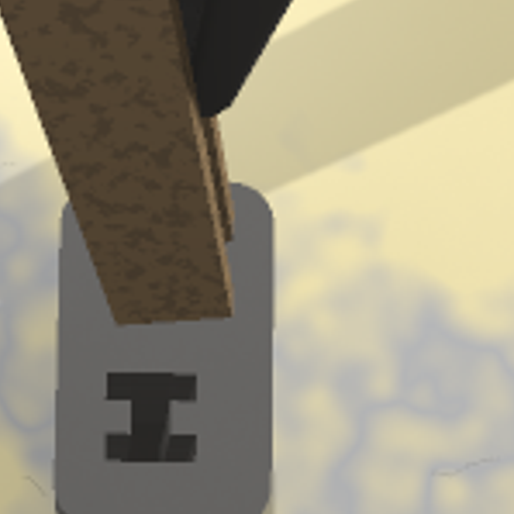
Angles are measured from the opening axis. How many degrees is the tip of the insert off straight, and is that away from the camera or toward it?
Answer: 5.9°, toward the camera

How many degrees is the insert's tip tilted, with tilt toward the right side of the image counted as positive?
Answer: 12.9°

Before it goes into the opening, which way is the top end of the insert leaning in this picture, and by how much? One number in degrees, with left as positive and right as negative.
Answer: 12.9°

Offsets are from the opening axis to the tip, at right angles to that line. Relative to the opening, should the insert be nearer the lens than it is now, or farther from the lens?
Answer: Nearer

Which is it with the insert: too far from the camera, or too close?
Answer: Too far from the camera, 2.8 mm.

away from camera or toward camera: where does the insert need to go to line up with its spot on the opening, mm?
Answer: toward camera, 2.8 mm
